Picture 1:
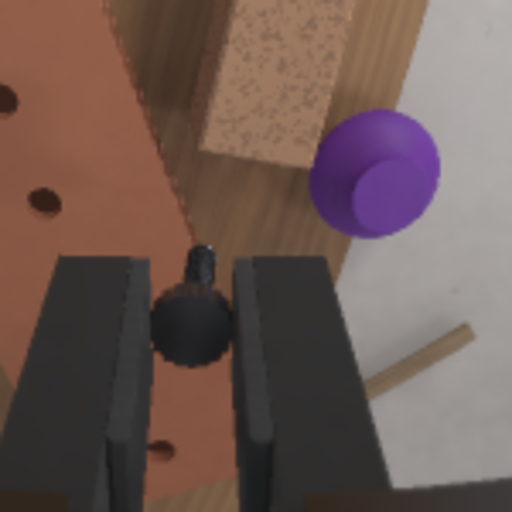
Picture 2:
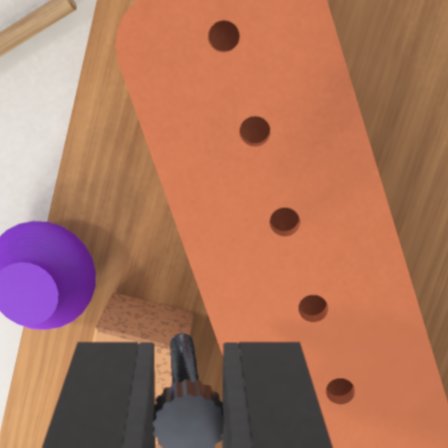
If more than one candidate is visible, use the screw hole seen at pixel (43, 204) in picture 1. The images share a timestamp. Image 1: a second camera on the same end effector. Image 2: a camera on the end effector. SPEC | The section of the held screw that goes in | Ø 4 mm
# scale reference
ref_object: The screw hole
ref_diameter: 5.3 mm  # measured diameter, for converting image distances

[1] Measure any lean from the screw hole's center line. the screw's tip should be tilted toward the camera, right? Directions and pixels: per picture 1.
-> yes
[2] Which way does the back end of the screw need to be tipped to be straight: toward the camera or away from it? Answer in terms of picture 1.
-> The back end needs to be tipped away from the camera.
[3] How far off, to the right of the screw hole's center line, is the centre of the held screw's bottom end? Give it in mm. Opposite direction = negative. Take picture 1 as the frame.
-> 21.9
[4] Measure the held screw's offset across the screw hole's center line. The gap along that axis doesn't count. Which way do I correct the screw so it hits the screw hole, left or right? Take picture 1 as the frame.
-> left
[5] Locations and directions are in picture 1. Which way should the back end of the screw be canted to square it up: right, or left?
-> It should be canted right.
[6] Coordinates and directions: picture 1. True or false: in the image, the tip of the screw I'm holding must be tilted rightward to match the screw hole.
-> False
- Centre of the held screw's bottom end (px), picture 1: (201, 256)
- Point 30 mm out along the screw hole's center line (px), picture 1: (25, 307)
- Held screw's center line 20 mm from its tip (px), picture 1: (191, 330)
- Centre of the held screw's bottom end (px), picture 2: (181, 343)
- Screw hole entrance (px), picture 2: (313, 308)
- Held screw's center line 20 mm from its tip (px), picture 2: (189, 423)
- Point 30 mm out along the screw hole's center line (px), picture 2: (329, 401)
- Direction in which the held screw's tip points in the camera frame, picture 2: [-0.06, -0.26, 0.96]
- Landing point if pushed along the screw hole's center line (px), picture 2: (191, 299)
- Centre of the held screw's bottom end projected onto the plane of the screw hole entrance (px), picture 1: (191, 205)
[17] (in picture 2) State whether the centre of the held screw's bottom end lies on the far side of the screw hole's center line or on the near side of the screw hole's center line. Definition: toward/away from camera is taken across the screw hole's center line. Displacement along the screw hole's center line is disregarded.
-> Near side
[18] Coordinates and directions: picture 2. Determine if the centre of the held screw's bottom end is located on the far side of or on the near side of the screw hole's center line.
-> Near side
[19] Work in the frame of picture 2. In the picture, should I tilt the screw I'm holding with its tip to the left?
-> No
